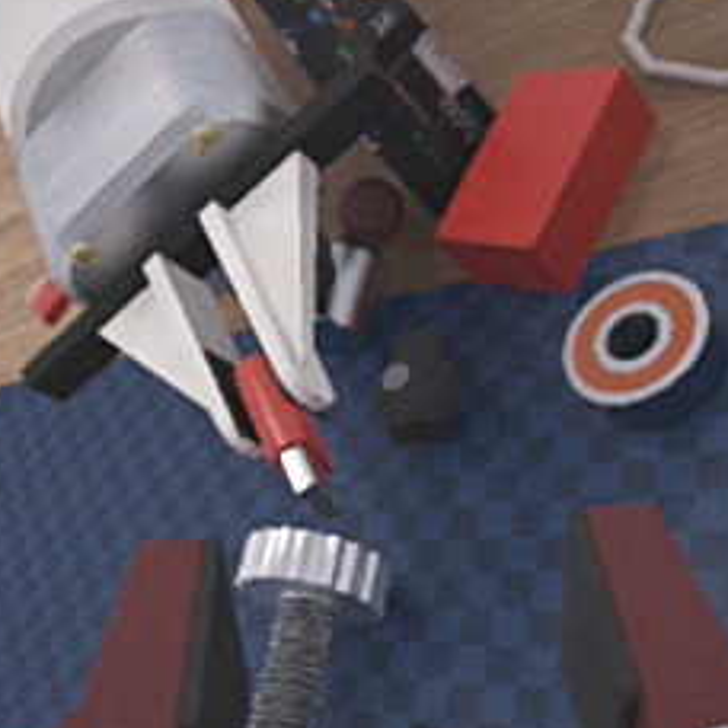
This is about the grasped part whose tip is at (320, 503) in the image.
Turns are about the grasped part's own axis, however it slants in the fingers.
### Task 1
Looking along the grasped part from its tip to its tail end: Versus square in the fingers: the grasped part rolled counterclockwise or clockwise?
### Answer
clockwise
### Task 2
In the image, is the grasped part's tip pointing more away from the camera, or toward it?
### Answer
toward
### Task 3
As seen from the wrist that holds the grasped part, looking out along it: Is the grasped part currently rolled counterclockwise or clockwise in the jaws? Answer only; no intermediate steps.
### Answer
counterclockwise
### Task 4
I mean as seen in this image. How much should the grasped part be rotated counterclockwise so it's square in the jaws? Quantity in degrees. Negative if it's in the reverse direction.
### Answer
+14
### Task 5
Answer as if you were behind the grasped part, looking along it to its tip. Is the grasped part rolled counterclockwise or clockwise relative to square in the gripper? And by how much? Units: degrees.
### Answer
14° counterclockwise
